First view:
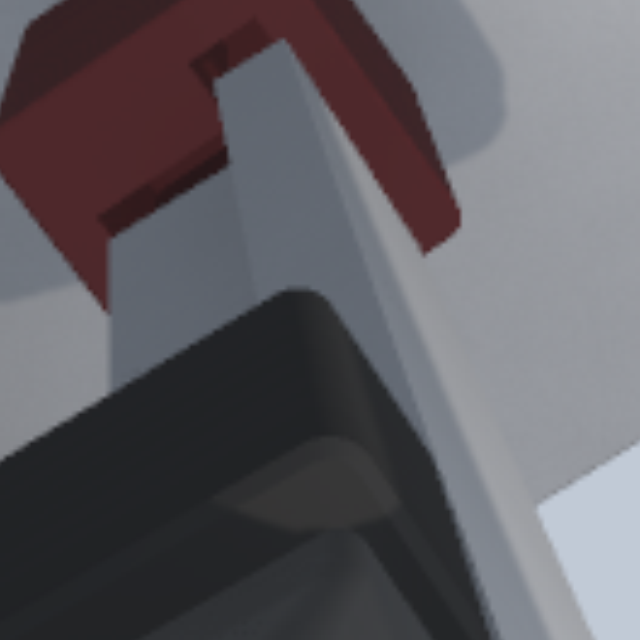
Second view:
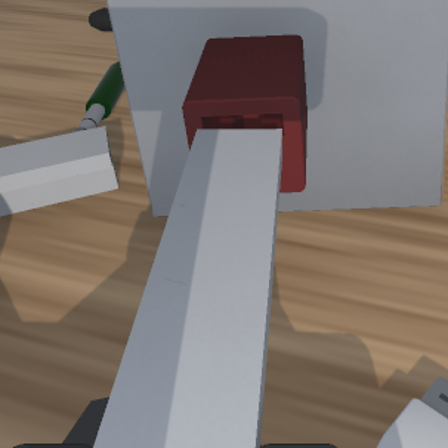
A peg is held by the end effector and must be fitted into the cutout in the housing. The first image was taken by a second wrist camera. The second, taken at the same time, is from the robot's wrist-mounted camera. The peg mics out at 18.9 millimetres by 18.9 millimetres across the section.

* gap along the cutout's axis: 8.7 mm
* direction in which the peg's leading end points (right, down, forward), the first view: [-0.01, -0.27, 0.96]
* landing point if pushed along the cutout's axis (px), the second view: (245, 144)
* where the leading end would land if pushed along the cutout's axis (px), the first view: (240, 175)
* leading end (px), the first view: (242, 211)
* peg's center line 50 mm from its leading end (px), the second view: (210, 335)
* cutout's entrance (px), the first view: (224, 185)
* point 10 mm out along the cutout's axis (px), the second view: (241, 173)
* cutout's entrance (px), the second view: (245, 149)
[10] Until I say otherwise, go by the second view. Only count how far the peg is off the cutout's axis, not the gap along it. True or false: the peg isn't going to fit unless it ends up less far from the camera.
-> False
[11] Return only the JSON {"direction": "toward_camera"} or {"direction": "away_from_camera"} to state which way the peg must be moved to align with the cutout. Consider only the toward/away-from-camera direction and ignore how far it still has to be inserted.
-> {"direction": "away_from_camera"}
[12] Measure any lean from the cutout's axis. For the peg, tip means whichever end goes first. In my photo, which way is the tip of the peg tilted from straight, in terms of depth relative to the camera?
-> Away from the camera
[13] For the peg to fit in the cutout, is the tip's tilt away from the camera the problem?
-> Yes
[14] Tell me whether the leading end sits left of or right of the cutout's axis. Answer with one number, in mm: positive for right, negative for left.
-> -0.3
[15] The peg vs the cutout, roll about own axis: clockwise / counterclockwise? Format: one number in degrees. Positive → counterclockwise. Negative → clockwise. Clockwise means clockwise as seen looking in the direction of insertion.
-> -2.8
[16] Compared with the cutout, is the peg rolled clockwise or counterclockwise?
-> clockwise
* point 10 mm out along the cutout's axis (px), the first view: (225, 227)
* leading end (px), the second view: (241, 165)
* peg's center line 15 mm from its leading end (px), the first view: (256, 279)
